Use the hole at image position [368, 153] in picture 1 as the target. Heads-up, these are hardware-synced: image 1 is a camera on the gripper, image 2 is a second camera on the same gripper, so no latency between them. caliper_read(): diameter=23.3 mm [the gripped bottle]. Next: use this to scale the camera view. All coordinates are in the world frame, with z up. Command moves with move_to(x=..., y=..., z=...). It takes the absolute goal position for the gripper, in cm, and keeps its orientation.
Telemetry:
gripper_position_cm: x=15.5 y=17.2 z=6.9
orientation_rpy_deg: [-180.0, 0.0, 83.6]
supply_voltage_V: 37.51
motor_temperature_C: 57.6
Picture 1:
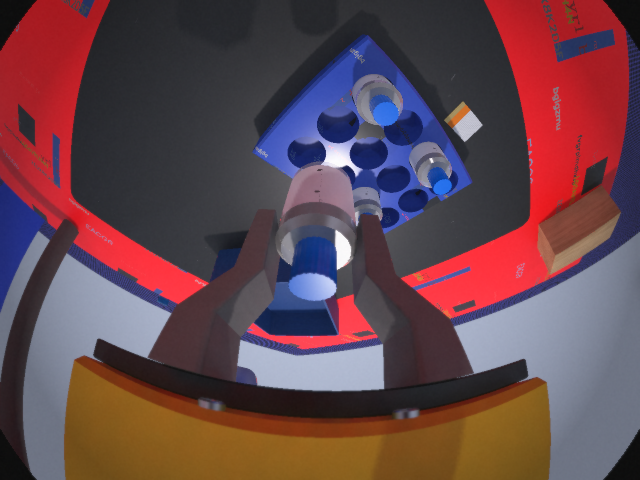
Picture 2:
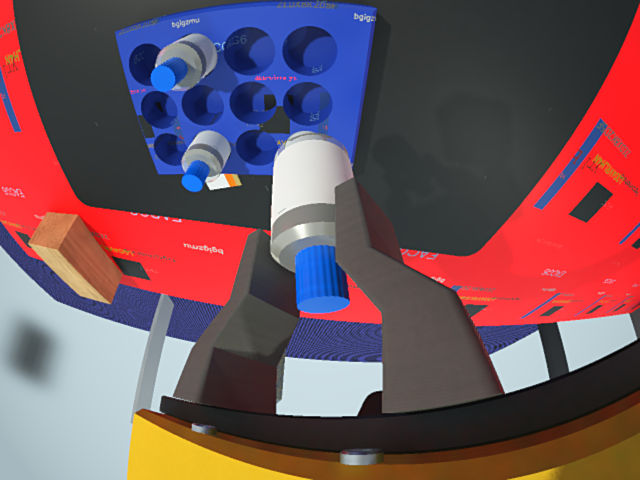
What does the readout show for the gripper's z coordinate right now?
6.9 cm
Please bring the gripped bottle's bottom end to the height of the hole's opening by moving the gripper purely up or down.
move_to(x=15.5, y=17.2, z=1.1)
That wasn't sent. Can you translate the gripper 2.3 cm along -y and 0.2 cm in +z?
move_to(x=15.5, y=14.9, z=7.1)
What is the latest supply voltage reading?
37.51 V
